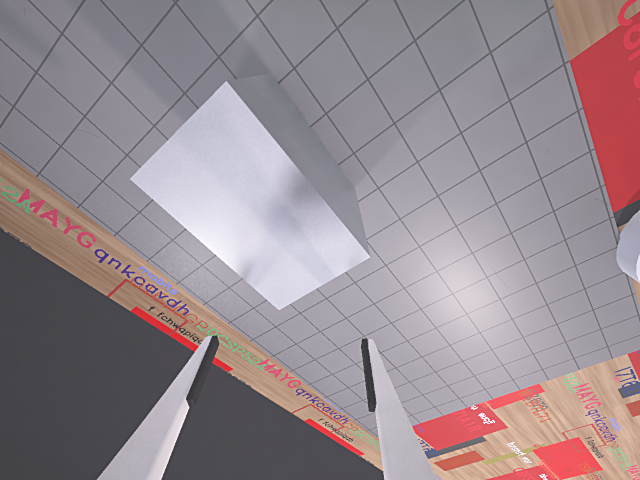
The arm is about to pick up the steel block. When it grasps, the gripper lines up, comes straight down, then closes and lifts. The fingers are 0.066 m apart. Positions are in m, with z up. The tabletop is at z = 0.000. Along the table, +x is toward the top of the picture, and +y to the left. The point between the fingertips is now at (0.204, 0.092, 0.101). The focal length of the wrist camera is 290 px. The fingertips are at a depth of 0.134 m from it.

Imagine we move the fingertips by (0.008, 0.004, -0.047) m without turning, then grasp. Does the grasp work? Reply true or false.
false
